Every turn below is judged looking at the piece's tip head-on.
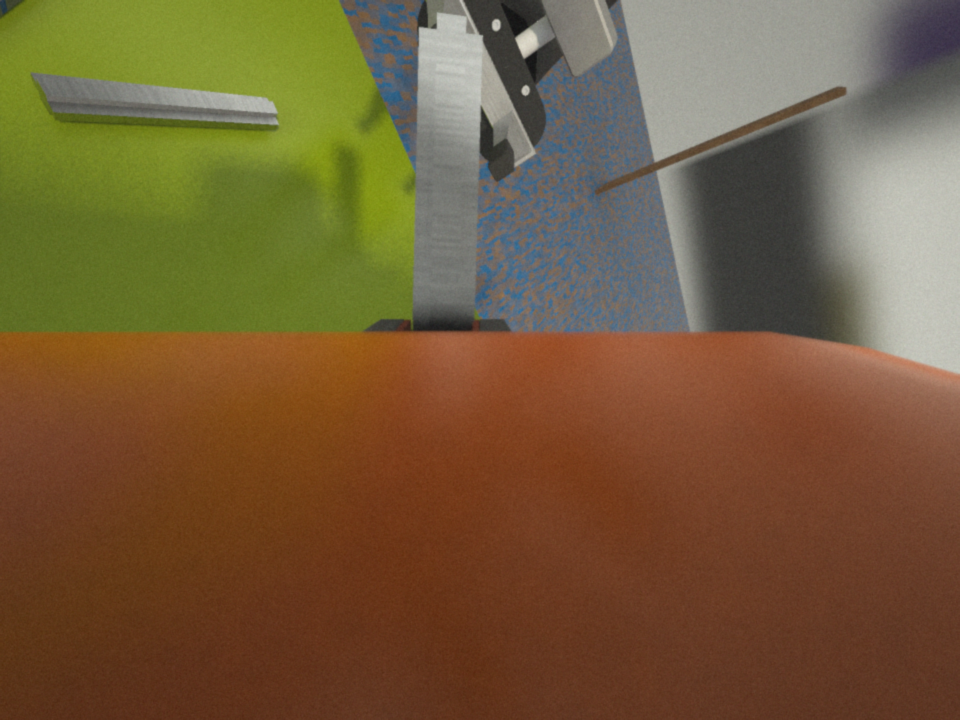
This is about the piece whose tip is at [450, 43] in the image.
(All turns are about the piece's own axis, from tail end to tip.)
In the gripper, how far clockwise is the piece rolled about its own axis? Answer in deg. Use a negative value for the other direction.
-6
